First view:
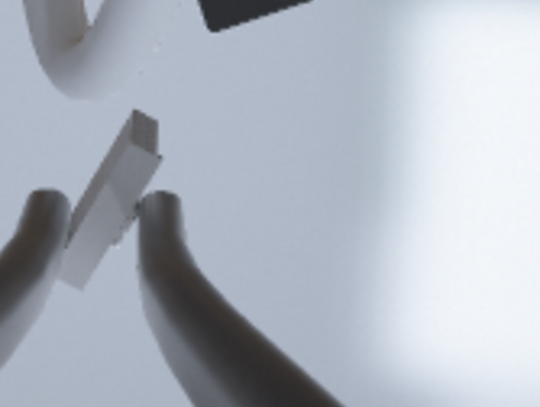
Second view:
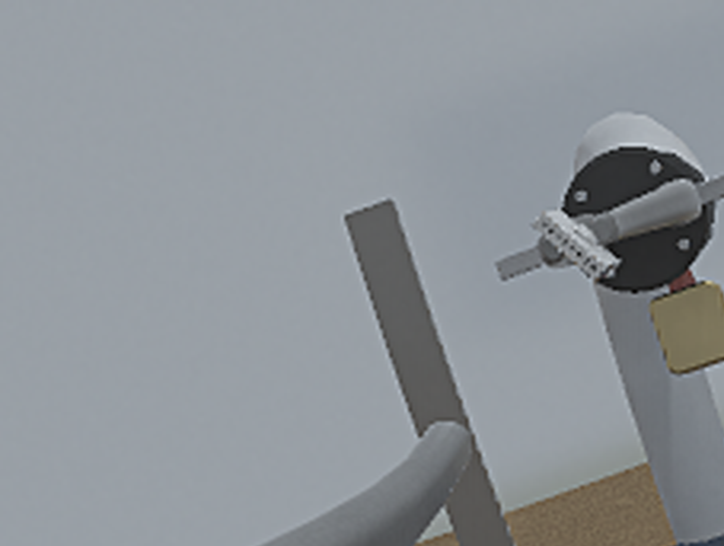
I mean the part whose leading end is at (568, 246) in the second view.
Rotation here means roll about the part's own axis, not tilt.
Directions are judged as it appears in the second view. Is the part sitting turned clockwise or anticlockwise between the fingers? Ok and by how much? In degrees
29° anticlockwise
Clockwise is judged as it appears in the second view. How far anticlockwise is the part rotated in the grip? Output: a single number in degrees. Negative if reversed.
+29
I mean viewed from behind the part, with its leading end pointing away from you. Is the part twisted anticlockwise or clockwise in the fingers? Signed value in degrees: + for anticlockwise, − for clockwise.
-29
